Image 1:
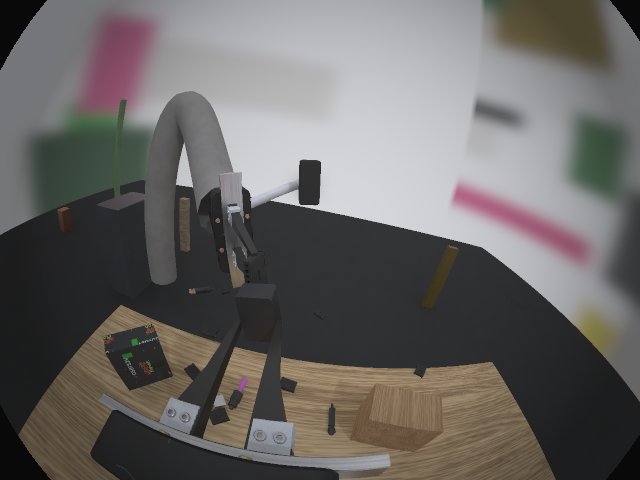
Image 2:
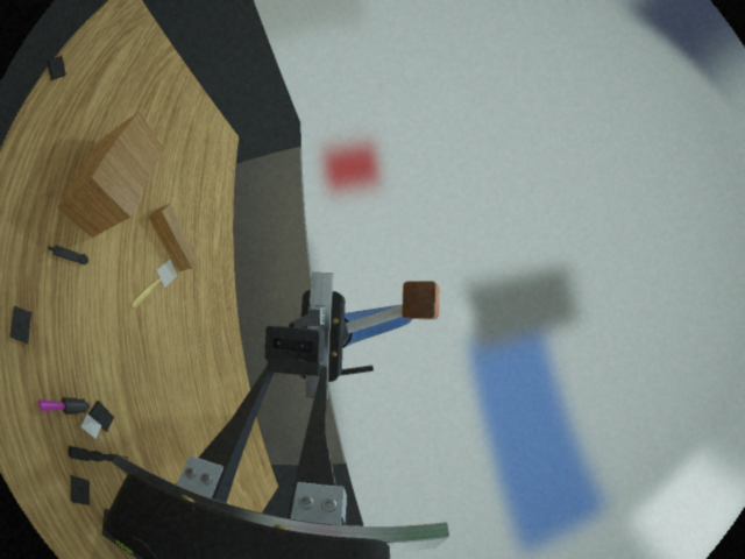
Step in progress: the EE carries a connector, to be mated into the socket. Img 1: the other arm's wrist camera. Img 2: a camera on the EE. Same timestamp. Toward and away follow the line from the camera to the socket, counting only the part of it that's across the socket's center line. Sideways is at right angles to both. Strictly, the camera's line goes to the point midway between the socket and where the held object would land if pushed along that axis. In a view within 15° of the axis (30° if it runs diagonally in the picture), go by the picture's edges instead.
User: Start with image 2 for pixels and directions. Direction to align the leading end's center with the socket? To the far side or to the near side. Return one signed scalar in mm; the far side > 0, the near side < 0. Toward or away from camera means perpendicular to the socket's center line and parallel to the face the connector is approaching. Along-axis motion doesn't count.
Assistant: 4
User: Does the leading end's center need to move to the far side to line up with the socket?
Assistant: yes
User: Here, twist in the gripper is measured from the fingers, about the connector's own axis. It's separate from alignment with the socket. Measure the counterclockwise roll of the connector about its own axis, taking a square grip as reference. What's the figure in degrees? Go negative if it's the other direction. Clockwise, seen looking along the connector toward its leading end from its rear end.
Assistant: -1
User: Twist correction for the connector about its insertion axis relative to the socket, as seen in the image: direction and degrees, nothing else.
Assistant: clockwise 3°
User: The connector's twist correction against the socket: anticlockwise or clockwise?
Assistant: The twist correction is clockwise.
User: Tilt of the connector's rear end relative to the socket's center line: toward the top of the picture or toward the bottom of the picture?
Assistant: up
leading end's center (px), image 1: [247, 279]
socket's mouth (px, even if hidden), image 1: [263, 305]
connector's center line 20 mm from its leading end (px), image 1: [261, 268]
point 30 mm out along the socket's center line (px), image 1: [272, 281]
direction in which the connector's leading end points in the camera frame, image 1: [-0.25, 0.28, -0.93]
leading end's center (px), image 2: [305, 370]
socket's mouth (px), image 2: [292, 345]
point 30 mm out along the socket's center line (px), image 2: [275, 349]
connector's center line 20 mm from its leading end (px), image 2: [292, 367]
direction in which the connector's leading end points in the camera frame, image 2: [0.06, 0.40, 0.91]
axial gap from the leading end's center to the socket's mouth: 12 mm
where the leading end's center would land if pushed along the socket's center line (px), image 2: [310, 366]
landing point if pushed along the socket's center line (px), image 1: [242, 289]
